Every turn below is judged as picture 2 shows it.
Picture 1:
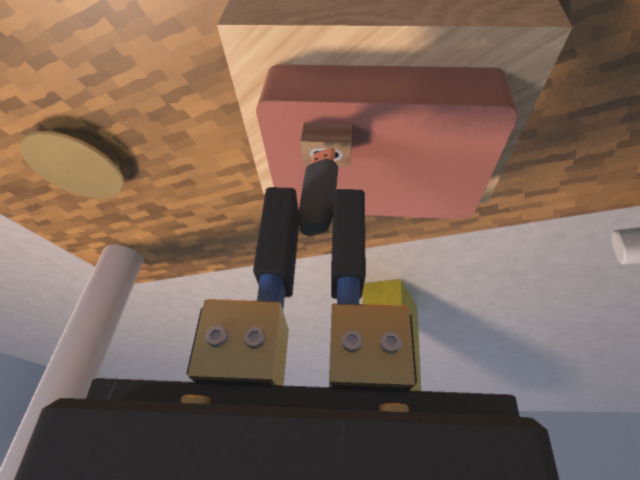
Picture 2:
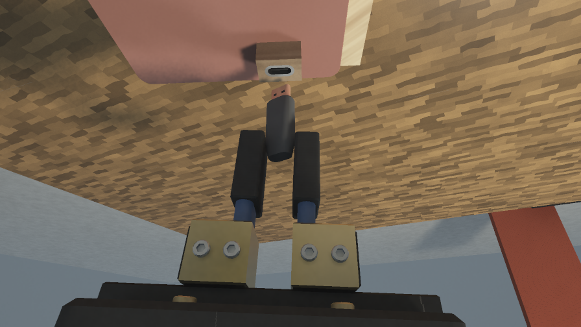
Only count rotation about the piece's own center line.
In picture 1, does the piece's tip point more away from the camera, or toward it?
away

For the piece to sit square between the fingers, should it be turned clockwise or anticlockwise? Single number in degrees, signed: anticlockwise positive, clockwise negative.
-30.1

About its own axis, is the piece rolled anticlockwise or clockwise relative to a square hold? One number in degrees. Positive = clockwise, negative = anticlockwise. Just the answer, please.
-30.1

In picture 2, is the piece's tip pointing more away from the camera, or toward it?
away
